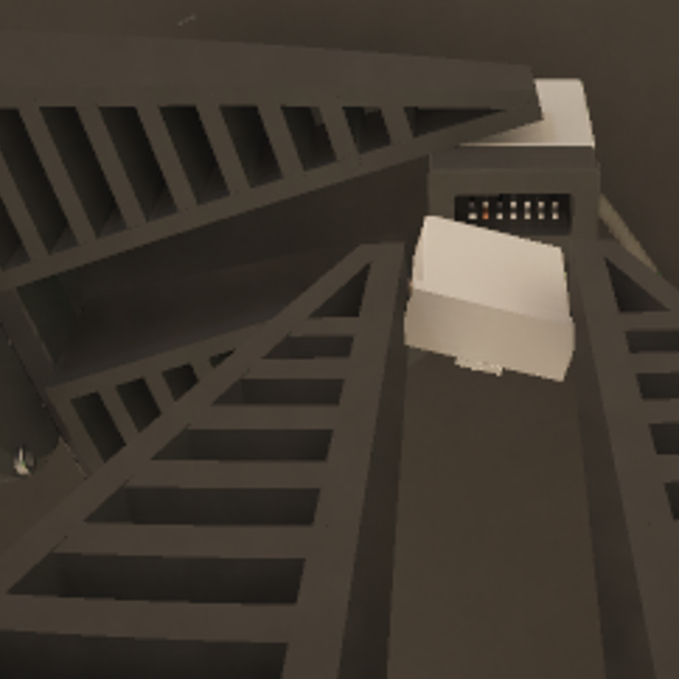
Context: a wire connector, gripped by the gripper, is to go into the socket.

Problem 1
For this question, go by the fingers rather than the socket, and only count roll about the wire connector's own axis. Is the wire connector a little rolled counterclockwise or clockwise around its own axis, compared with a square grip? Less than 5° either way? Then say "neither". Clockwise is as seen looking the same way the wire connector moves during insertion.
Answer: clockwise

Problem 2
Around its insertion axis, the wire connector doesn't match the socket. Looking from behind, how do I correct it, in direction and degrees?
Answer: Counter-clockwise by 17°

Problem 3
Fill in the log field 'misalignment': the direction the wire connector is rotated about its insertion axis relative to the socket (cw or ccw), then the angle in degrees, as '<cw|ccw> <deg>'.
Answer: cw 17

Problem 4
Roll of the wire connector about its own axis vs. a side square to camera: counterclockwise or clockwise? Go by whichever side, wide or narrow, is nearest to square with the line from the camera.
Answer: clockwise

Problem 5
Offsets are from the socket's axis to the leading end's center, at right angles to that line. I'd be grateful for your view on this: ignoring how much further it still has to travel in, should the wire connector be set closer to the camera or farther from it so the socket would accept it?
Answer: farther

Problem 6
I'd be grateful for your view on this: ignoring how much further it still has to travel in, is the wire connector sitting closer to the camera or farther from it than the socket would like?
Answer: closer

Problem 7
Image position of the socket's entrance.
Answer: [513, 215]

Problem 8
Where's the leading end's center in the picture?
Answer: [487, 253]

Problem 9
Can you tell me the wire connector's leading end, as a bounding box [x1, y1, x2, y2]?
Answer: [413, 213, 563, 292]

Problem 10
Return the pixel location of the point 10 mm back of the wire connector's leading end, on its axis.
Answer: [488, 294]

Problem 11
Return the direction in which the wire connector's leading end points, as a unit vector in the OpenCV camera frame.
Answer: [-0.03, -0.48, 0.88]

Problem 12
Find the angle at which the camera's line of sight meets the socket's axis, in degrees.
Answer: 27

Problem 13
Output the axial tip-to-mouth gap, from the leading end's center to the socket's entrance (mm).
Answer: 27

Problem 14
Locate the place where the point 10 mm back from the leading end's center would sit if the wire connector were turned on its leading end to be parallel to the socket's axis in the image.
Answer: [487, 296]

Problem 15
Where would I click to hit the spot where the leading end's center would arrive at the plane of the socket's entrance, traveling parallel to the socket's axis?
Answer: [488, 162]
